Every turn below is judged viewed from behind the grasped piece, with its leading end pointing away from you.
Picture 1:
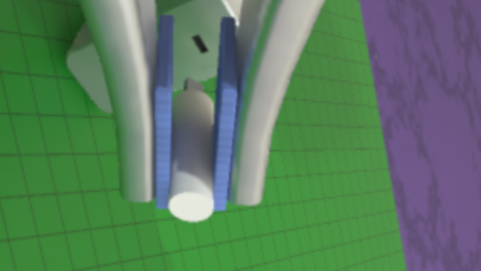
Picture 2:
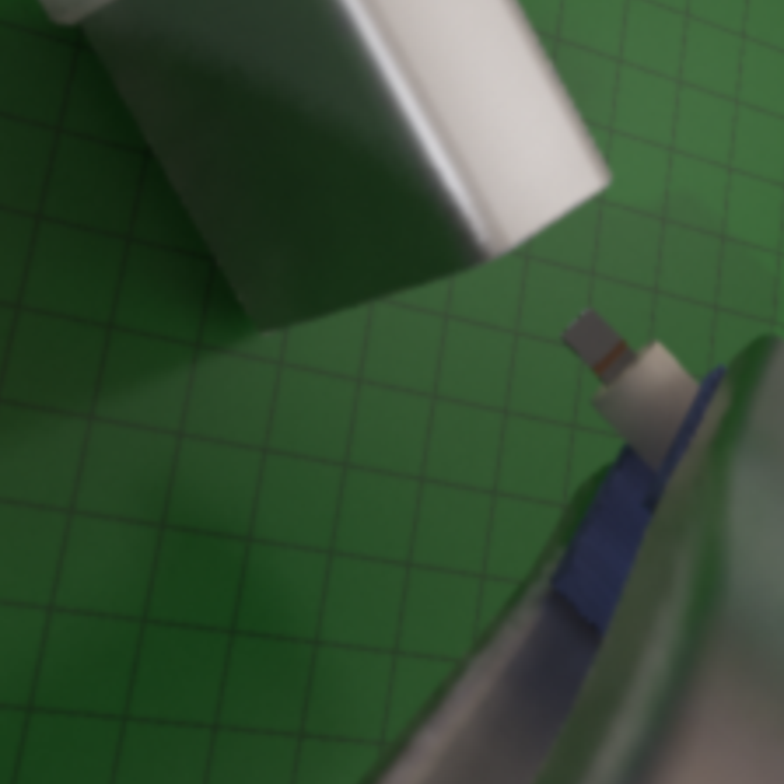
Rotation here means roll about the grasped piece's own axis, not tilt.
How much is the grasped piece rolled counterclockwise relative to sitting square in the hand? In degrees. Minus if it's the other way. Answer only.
-31
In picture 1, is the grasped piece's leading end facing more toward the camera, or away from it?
away
